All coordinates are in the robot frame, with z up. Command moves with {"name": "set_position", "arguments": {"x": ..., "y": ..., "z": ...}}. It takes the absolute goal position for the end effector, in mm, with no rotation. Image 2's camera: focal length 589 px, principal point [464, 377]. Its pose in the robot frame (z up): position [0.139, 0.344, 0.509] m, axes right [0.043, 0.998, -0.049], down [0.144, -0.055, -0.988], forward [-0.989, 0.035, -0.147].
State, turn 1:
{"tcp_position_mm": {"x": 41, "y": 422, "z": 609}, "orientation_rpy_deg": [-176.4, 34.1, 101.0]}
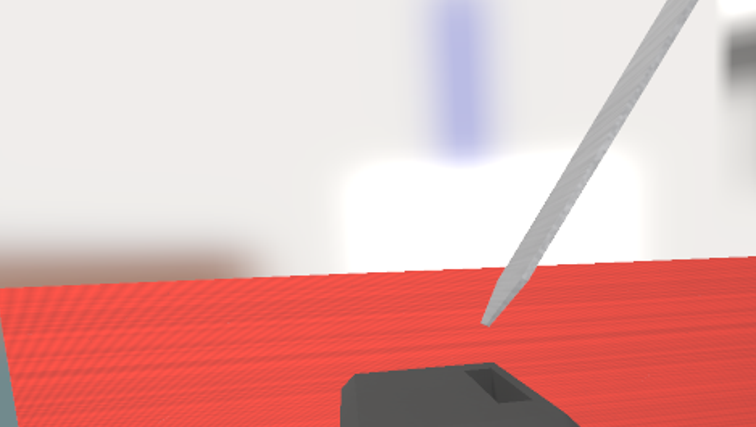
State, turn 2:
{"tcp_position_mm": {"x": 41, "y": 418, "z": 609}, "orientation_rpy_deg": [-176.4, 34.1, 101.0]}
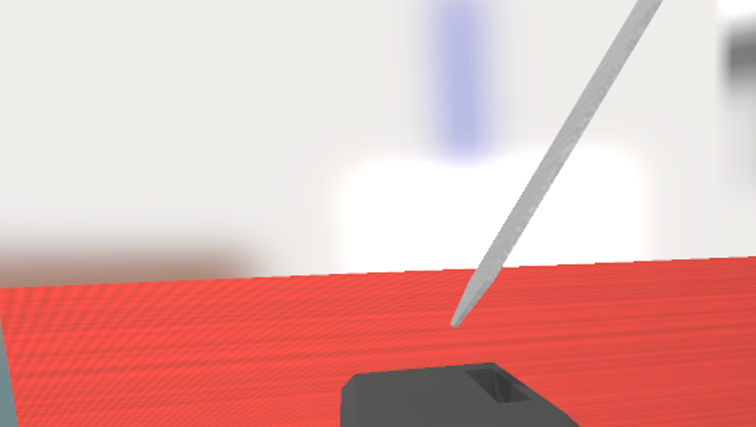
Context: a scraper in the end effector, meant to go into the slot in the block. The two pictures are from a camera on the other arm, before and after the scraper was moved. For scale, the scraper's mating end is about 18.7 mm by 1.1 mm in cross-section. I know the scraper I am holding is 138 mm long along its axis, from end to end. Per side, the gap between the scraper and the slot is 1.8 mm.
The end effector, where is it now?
{"x": 41, "y": 418, "z": 609}
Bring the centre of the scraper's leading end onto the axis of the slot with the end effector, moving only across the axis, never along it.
{"name": "set_position", "arguments": {"x": 50, "y": 423, "z": 608}}
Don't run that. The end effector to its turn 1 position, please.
{"name": "set_position", "arguments": {"x": 41, "y": 422, "z": 609}}
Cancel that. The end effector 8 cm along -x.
{"name": "set_position", "arguments": {"x": -39, "y": 418, "z": 609}}
